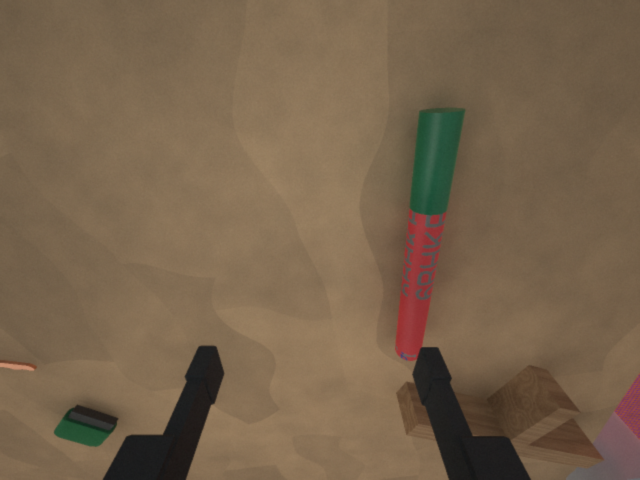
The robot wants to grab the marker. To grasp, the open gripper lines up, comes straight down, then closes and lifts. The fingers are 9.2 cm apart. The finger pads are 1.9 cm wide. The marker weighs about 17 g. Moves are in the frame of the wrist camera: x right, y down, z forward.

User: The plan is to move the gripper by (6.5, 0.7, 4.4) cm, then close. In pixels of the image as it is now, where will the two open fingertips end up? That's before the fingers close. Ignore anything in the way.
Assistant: (348, 340) and (492, 341)

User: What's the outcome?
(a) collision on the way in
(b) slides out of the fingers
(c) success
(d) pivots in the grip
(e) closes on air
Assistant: c

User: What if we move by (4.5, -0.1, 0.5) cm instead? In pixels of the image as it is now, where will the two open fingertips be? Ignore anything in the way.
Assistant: (316, 352) and (502, 353)

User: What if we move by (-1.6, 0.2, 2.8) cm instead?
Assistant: (212, 340) and (371, 341)
